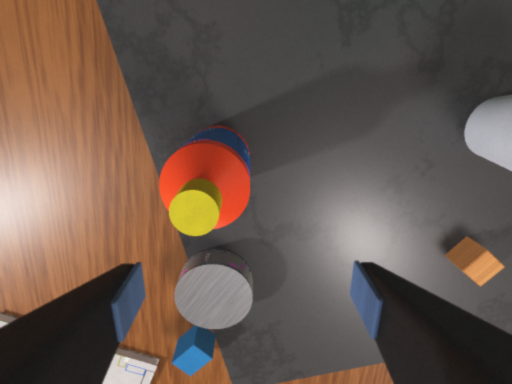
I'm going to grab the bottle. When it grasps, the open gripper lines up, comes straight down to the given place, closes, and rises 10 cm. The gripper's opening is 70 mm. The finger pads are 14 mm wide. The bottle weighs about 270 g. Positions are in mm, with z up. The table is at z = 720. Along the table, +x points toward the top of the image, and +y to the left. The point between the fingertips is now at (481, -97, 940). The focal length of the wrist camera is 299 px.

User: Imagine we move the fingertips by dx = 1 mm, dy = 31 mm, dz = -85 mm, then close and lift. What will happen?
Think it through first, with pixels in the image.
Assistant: Open fingertips: (138, 193) and (254, 193)
Their height above the table: 135 mm
Way in: clear.
The fingers overlap it by 16 mm from their tips.
Width at the pads: 27 mm
Once gripped, the pads press on it head-on.
Weight: about 270 g
Center of mass: (212, 172), 7 mm horizontally from the middle of where it's gripped
The pads can hold that.
Answer: It's held firmly, and lifts cleanly.
